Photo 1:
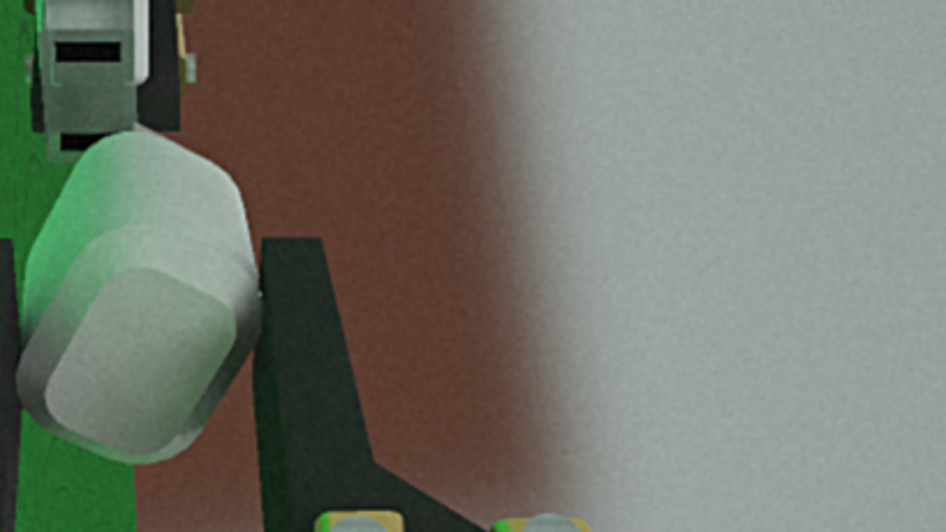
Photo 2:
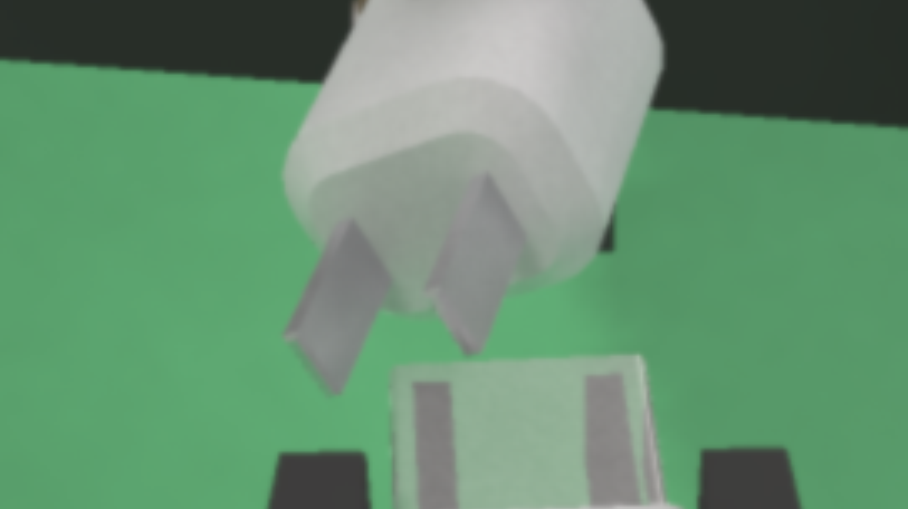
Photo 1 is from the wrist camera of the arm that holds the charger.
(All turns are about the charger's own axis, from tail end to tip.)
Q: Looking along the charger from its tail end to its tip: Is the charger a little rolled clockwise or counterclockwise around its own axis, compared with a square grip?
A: clockwise
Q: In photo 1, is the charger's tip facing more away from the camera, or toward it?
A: away
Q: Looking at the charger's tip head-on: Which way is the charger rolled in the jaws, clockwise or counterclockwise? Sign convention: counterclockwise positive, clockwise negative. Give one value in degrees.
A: +28
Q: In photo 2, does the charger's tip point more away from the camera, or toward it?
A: toward
